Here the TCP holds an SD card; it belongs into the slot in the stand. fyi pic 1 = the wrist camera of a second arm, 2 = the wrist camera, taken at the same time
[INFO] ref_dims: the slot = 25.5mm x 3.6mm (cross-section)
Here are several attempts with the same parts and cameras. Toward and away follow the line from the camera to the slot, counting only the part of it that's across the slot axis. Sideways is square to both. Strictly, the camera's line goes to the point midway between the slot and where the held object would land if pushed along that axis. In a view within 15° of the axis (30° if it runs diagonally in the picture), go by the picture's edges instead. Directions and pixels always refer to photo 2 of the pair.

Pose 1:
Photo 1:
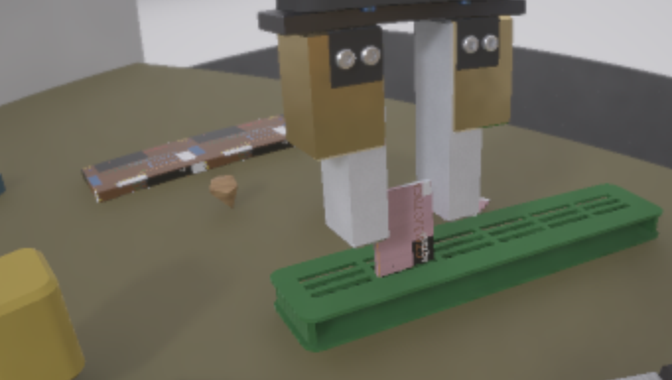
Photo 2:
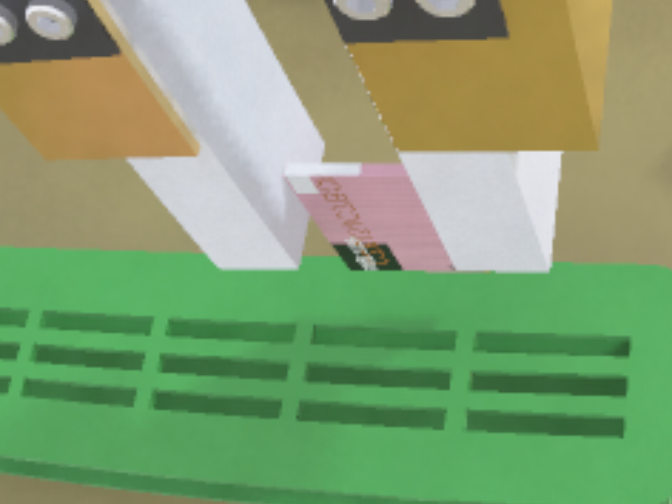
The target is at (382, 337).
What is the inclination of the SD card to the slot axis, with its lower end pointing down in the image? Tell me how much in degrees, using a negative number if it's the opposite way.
-2
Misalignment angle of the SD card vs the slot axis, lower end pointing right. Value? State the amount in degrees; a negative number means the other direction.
-1
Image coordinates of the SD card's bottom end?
(420, 265)
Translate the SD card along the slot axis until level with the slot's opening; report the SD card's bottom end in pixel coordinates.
(430, 284)

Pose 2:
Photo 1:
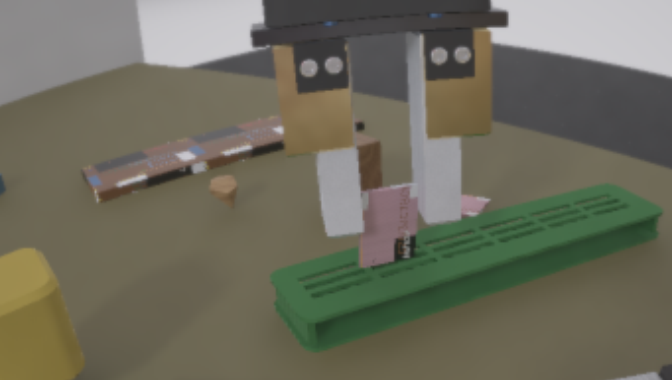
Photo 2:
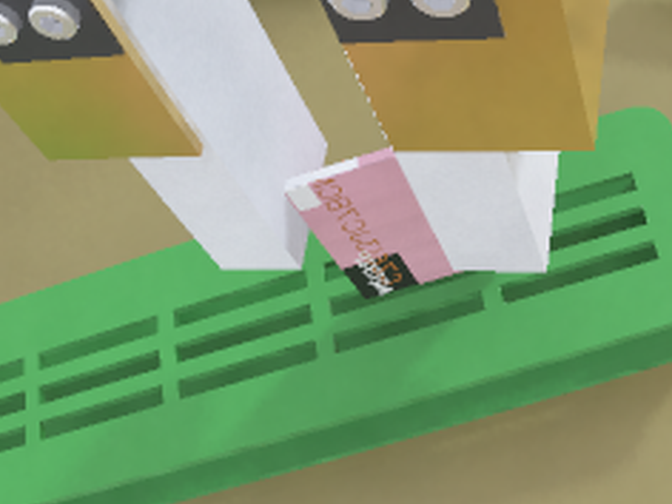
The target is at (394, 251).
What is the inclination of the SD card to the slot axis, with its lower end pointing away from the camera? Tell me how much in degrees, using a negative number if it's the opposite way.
-4
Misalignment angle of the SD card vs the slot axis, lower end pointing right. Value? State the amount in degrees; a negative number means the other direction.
2
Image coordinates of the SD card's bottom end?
(433, 274)
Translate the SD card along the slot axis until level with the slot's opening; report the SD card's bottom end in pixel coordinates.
(435, 277)

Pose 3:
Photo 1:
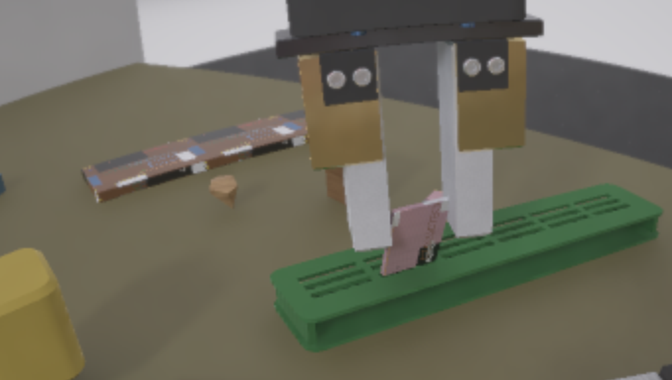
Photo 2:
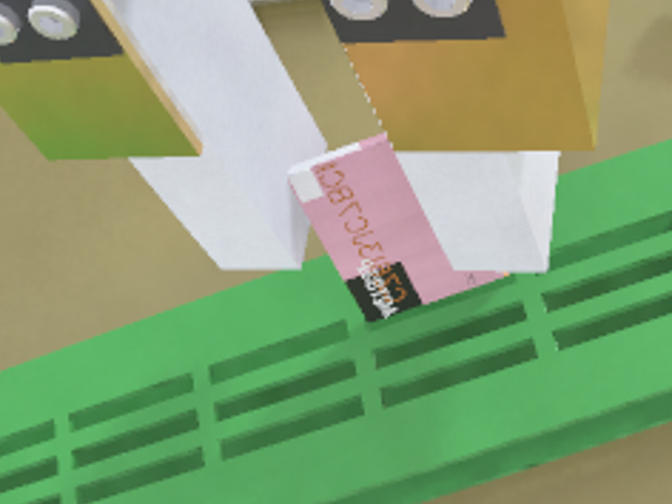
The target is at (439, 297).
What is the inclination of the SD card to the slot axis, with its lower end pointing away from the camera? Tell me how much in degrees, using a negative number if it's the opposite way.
-17
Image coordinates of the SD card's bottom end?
(438, 295)
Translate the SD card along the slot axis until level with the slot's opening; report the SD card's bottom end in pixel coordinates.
(438, 296)
